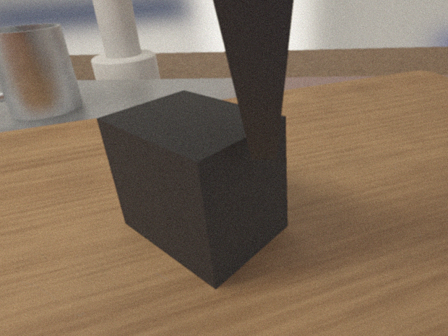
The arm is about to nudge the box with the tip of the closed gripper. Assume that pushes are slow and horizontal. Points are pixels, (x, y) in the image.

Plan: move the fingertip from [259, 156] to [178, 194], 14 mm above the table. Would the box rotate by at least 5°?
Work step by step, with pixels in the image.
In the image, it goes mostly left.
The center of mass is at [197, 175]. Projected to the push's height, it's at [201, 203].
The push's line passes above the center of mass.
Pushing left, above the center of mass, turns it counterclockwise.
Answer: Yes
